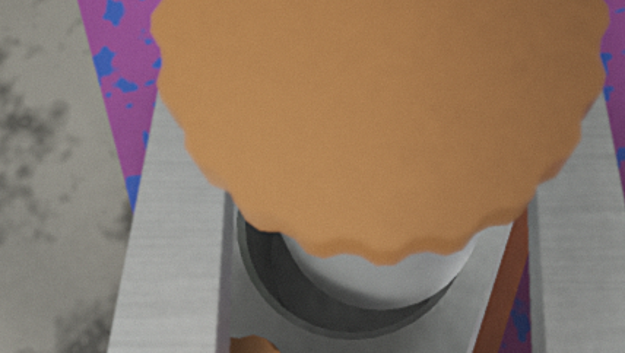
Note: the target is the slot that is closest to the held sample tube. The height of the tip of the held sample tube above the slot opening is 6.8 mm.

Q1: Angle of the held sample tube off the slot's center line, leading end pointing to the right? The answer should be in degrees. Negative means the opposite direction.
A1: -1
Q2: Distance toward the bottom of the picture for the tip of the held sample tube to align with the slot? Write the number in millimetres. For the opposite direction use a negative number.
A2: 0.3
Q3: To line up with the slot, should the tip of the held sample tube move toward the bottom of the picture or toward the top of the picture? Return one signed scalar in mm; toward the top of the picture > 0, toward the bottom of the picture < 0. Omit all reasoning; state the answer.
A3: -0.3
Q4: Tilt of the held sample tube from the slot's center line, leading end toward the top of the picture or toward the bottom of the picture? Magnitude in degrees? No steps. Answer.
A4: 0°
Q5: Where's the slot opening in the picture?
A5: [353, 218]
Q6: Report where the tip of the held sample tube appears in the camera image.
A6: [380, 208]
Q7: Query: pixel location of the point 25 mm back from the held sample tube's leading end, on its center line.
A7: [380, 170]
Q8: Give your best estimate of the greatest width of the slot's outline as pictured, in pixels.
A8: 220
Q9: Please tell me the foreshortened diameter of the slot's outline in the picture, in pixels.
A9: 215
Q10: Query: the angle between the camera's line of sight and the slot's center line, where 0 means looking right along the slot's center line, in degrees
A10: 10
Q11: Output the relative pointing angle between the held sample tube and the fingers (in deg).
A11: 90
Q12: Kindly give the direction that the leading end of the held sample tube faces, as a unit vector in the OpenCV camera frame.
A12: [-0.01, 0.35, 0.94]
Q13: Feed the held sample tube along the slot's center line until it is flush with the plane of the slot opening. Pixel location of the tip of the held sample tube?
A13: [381, 216]
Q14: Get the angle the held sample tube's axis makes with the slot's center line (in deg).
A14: 1
